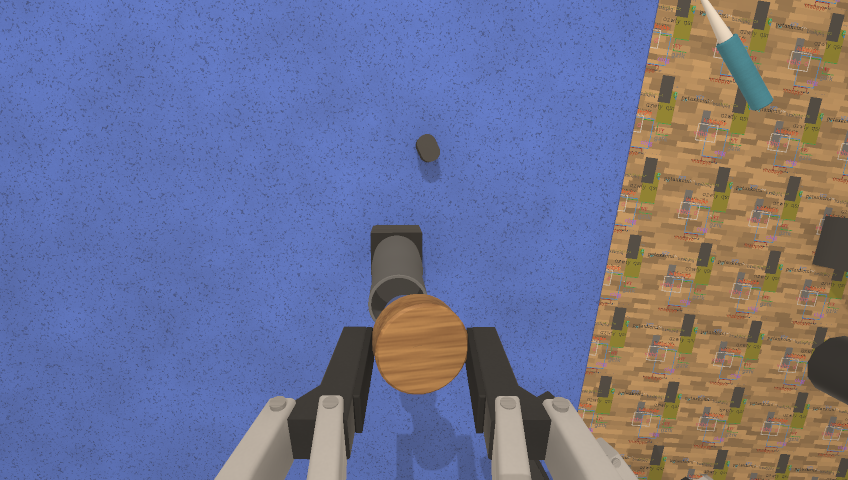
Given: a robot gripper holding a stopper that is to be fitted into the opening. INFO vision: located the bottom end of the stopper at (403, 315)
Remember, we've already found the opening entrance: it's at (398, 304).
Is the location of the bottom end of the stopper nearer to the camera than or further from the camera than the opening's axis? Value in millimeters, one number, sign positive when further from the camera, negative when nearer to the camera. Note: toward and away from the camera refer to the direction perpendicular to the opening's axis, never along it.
2.8

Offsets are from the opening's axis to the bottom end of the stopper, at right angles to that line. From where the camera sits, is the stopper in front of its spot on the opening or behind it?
behind

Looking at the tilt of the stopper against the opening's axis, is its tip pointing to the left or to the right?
left

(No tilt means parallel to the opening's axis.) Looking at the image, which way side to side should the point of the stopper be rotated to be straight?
Right

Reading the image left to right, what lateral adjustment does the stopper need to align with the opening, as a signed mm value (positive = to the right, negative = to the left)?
-2.0 mm

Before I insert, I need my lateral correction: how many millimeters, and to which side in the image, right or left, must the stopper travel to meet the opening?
2.0 mm, left
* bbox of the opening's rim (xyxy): [371, 278, 425, 330]
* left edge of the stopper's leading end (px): (382, 317)
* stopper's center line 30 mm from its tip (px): (418, 341)
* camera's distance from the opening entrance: 19.5 cm
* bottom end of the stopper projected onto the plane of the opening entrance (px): (403, 309)
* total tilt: 9°
